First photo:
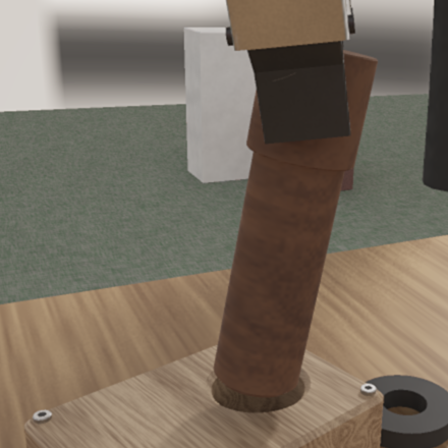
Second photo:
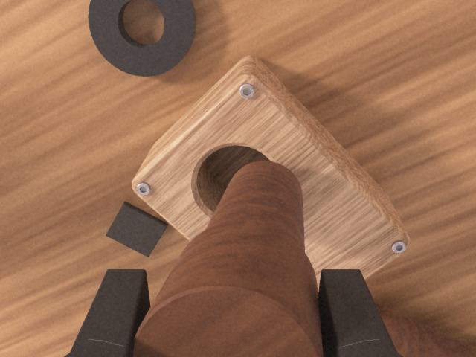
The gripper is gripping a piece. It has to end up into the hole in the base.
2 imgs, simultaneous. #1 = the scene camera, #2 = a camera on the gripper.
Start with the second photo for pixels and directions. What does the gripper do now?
Tilt the piece's back end 4° right and 10° away from the camera, pivoting on its tip. Move the piece 0.011 m left. Then slide it straight in.
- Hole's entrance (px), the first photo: (258, 382)
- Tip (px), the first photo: (255, 377)
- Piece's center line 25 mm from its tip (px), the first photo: (269, 309)
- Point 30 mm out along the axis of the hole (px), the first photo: (259, 305)
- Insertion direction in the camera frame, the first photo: [-0.05, 0.94, 0.34]
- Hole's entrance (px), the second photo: (237, 186)
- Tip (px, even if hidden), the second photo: (264, 196)
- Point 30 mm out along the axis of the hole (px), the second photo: (232, 223)
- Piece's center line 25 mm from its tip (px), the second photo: (260, 217)
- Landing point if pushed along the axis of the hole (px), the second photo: (264, 186)
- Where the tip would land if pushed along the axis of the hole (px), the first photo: (255, 400)
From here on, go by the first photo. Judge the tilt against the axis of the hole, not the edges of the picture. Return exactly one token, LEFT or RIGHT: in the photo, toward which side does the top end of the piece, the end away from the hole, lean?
RIGHT
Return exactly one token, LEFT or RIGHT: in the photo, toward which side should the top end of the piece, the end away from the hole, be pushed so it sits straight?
LEFT
